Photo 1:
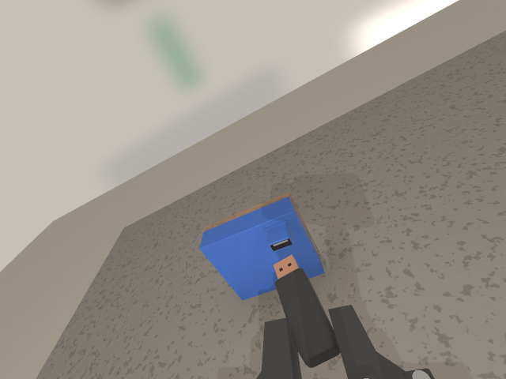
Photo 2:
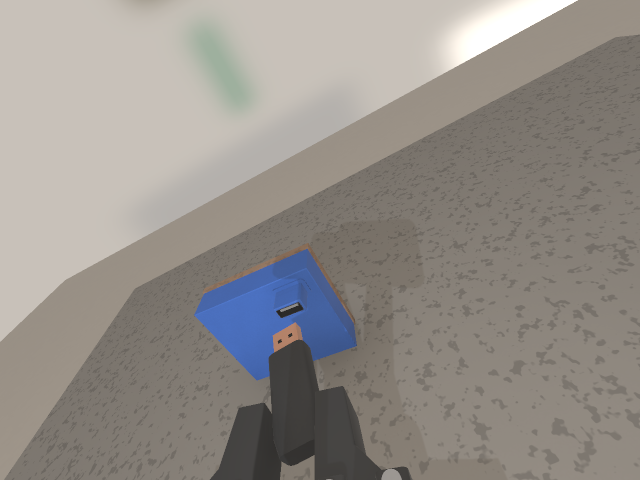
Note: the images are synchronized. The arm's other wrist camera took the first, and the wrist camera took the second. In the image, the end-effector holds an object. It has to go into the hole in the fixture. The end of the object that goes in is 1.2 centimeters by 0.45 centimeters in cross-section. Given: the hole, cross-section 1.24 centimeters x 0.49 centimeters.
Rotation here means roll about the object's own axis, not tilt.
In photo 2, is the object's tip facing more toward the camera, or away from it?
away

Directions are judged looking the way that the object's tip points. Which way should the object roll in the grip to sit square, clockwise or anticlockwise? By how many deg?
11° clockwise

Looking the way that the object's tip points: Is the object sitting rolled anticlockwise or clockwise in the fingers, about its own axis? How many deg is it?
11° anticlockwise

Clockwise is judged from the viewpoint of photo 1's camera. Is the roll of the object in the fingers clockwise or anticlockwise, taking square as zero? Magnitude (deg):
11° anticlockwise

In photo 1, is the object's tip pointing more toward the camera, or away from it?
away

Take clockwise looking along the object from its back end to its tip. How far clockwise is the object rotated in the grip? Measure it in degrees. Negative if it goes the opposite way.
-11
